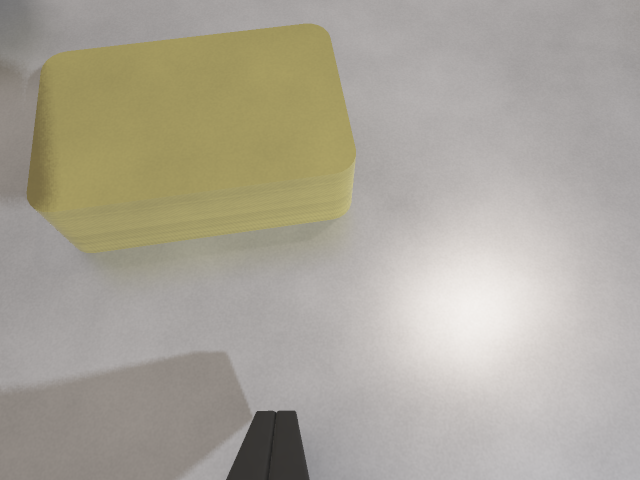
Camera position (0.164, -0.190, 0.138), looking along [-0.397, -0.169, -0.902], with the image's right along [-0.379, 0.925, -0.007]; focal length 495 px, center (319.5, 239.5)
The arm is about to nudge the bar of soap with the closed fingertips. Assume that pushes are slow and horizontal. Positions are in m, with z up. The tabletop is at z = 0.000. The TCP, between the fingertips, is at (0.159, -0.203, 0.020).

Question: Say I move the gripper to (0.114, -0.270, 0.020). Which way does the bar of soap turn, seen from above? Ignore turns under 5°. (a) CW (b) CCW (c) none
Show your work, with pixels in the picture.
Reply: The push goes from (278, 432) to (128, 177).
In the picture, it goes mostly up.
The center of mass is at (201, 136). Projected to the push's height, it's at (195, 121).
The push's line passes left of the center of mass.
Pushing up, left of the center of mass, turns it clockwise.
Answer: a

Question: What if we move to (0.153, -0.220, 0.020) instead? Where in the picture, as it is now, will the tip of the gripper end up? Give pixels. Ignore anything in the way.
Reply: (220, 377)

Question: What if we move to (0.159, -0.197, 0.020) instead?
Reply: (303, 444)
